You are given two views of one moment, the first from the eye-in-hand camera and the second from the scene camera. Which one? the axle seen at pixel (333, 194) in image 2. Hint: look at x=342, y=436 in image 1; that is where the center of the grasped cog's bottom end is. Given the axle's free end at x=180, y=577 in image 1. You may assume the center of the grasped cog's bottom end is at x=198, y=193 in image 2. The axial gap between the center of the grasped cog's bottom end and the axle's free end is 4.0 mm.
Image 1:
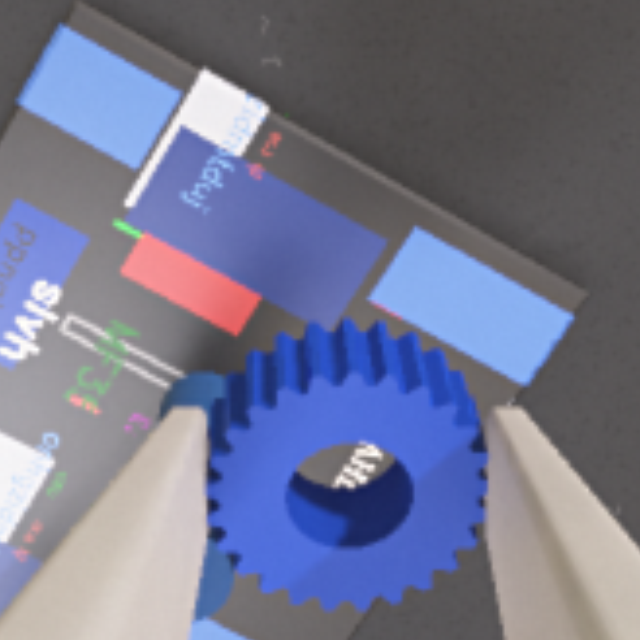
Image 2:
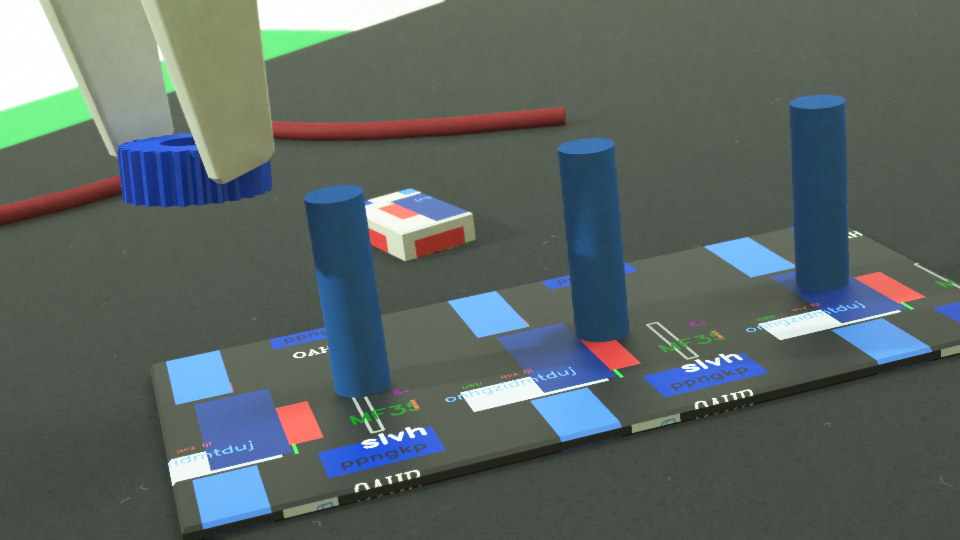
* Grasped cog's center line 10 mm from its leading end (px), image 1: x=349, y=490
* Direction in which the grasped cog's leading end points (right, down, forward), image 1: [-0.06, -0.40, 0.91]
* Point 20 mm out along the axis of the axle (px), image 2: x=319, y=102
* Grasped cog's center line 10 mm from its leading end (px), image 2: x=193, y=146
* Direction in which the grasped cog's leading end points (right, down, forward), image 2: [0.05, 0.97, 0.23]
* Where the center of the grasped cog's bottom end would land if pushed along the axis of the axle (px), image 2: x=201, y=211
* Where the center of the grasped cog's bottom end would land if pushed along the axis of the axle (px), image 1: x=341, y=420

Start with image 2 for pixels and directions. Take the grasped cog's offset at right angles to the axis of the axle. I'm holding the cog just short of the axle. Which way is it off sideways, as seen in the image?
Left.

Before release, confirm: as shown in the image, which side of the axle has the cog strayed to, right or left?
Left

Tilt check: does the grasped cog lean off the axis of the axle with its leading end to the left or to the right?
Left

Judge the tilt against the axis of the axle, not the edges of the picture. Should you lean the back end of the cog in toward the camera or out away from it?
toward

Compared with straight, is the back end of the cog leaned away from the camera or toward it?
Away from the camera
